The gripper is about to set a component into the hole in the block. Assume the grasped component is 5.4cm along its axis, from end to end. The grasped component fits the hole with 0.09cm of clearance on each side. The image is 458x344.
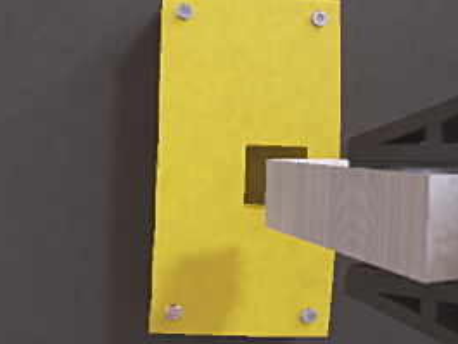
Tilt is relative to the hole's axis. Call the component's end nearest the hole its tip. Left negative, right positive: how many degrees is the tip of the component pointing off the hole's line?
-12°
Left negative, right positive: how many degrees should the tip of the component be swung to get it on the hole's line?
12°
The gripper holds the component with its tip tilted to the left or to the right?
The tip is tilted to the left.
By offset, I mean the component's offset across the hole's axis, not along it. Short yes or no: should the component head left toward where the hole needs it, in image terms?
No
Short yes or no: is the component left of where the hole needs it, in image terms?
Yes
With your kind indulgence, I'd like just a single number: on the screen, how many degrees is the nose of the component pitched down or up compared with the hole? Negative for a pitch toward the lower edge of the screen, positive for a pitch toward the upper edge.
+3°
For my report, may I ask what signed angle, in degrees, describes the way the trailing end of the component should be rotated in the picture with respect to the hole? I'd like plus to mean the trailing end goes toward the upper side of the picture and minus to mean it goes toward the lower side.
+3°
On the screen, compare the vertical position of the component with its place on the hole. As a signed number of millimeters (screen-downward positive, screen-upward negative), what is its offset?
+2.5 mm
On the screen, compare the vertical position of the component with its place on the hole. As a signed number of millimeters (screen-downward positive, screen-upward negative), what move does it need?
-2.5 mm
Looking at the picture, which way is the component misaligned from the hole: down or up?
Down
